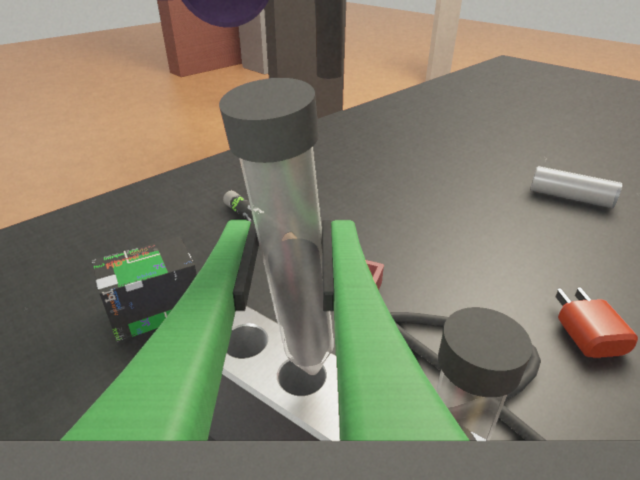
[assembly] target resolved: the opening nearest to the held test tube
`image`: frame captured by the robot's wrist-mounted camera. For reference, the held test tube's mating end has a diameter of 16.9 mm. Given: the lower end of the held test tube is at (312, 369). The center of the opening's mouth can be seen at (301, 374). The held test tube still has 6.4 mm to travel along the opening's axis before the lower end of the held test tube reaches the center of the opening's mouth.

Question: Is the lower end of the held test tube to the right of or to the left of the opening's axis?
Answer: Right

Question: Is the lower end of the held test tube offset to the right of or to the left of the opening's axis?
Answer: Right

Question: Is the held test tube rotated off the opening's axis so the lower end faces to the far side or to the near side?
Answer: Far side

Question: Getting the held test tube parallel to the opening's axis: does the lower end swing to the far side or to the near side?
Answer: Near side

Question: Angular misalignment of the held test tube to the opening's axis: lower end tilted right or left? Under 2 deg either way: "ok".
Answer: Right

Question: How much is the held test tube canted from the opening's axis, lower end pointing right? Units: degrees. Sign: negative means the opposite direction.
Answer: 5

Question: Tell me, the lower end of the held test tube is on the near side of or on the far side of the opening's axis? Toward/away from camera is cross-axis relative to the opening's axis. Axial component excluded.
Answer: Near side
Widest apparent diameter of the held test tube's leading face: 12 px
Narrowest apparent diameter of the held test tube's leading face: 10 px
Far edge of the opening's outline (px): (301, 356)
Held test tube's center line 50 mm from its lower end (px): (296, 272)
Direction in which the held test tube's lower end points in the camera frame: [0.09, 0.74, 0.66]
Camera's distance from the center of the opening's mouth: 17.7 cm
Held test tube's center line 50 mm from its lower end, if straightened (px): (311, 259)
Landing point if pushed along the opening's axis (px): (313, 381)
